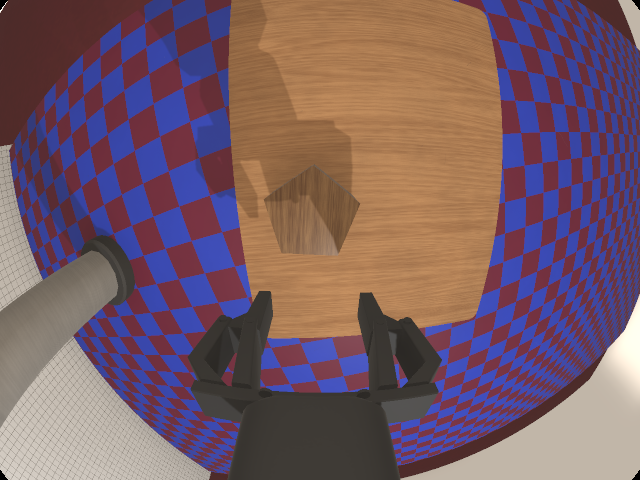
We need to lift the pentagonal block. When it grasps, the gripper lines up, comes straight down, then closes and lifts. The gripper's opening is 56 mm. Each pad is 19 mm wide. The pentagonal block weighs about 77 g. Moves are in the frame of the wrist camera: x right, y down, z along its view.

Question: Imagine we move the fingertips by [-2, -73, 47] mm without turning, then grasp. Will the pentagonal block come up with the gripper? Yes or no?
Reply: No

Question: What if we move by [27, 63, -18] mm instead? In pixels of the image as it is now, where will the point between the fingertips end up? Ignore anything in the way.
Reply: [356, 401]

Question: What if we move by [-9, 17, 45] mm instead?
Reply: [305, 310]

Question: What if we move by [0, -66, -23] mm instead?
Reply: [314, 195]

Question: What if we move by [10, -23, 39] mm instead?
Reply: [329, 264]
